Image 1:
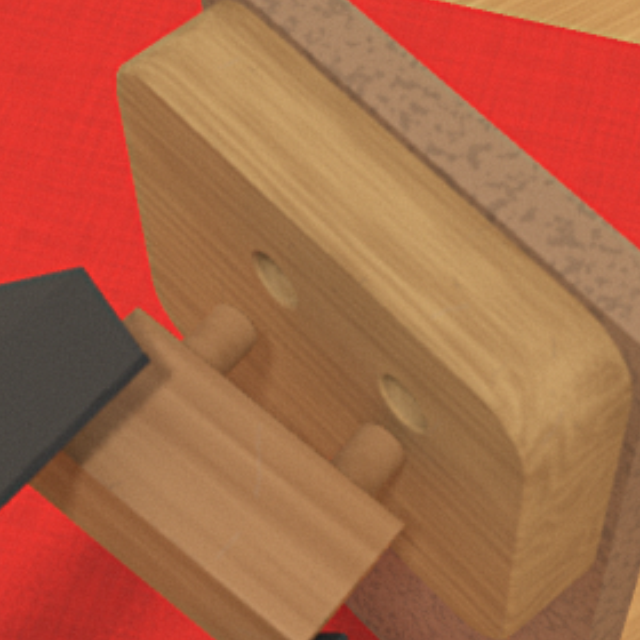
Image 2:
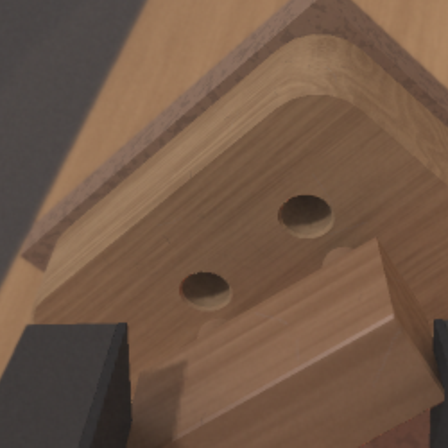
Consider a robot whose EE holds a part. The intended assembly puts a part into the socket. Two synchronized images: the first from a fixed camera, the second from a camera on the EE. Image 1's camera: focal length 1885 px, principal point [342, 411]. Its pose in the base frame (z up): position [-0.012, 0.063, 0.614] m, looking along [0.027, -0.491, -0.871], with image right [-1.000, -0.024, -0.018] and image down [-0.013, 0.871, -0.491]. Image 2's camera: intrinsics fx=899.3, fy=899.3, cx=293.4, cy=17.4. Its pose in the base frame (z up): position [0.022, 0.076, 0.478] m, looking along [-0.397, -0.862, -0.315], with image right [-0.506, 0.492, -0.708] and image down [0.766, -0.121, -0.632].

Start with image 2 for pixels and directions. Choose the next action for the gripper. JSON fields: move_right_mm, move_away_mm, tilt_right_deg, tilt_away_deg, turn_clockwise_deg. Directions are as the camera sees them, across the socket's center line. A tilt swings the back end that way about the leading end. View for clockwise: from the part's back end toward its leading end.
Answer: {"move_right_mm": -5.1, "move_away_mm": -6.1, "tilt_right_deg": -2, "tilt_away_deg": 16, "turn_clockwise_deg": -13}

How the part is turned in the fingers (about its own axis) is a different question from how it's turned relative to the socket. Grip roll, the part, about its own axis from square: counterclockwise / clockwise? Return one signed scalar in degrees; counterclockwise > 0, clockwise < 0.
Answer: +31.7
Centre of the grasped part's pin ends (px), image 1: [310, 382]
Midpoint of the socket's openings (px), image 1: [337, 341]
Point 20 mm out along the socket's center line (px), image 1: [215, 433]
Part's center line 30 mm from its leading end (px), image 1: [167, 536]
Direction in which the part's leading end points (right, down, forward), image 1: [0.57, -0.63, 0.52]
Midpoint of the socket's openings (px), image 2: [254, 255]
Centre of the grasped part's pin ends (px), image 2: [281, 300]
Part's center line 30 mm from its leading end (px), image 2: [281, 418]
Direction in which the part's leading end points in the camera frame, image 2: [-0.02, -0.22, 0.97]
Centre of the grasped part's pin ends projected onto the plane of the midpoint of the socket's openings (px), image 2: [282, 284]
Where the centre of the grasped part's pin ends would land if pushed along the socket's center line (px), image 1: [332, 366]

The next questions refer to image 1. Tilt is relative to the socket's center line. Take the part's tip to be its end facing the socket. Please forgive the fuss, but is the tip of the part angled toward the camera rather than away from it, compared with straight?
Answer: No

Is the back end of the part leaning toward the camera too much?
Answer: Yes
